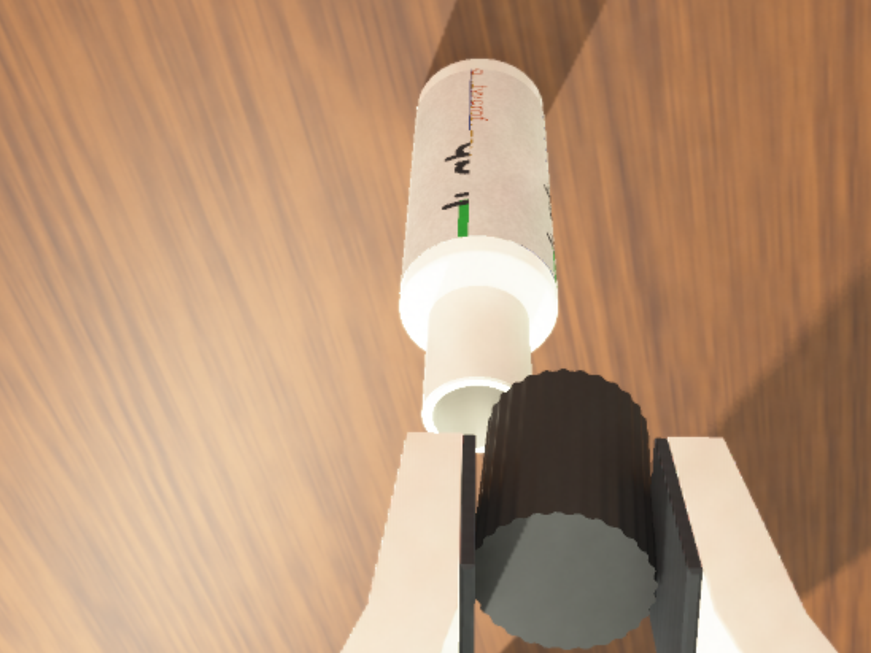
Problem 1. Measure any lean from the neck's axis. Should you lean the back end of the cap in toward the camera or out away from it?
away
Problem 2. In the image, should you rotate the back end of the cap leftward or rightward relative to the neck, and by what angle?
Rightward, 4.6°
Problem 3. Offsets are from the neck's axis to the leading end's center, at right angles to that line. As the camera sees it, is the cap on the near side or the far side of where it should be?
the near side
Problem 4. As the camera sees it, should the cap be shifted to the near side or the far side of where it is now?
the far side
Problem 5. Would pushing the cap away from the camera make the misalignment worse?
No
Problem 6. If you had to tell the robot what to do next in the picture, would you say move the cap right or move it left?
I'd say move it left.
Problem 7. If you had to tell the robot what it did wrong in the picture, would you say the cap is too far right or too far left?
I'd say it's too far right.
